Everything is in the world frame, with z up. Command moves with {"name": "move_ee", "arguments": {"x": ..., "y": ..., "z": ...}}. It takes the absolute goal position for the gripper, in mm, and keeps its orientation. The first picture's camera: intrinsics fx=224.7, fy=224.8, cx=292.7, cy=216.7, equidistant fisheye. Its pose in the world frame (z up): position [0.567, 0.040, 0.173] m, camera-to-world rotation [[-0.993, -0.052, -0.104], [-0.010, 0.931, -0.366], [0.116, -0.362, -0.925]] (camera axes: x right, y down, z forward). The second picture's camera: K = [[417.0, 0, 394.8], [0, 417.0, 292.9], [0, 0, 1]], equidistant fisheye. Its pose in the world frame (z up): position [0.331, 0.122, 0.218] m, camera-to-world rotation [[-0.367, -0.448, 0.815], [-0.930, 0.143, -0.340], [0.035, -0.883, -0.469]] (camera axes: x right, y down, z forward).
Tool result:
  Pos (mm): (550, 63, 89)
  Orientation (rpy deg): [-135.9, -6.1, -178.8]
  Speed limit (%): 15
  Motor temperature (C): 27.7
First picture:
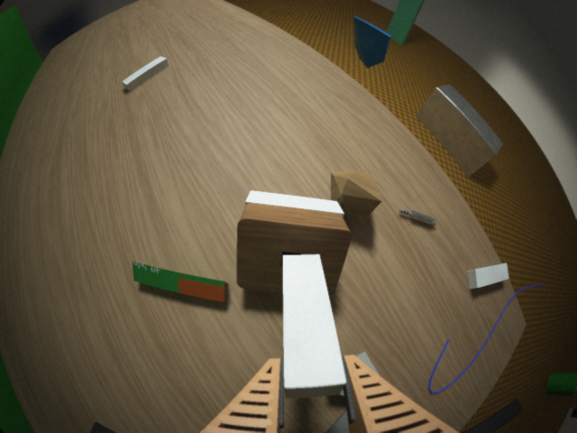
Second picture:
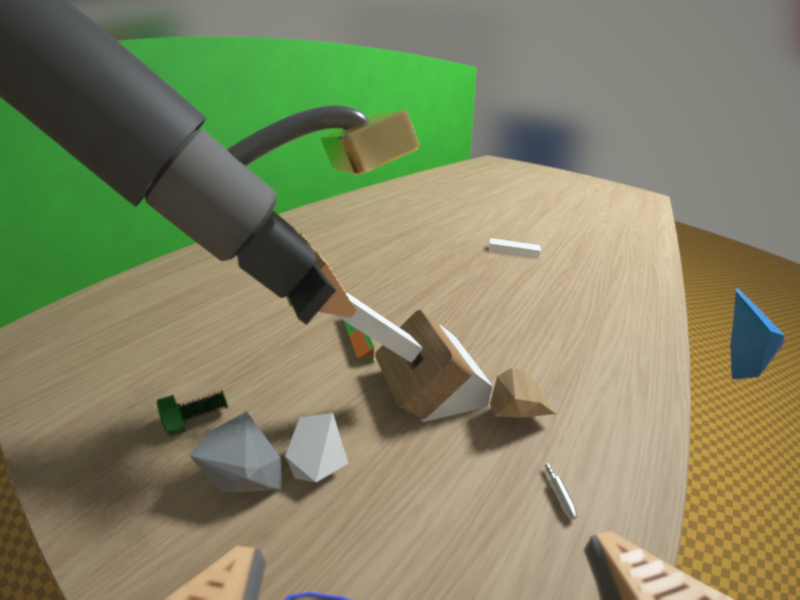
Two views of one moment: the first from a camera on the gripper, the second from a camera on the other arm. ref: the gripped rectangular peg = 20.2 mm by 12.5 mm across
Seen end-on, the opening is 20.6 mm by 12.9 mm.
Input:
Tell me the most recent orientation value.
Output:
[-135.9, -6.1, -178.8]

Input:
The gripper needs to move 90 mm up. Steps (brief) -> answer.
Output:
Now at (550, 63, 89)
Move by (0, 0, 90)
x: 550 + 0 = 550
y: 63 + 0 = 63
z: 89 + 90 = 179
=> {"name": "move_ee", "arguments": {"x": 550, "y": 63, "z": 179}}
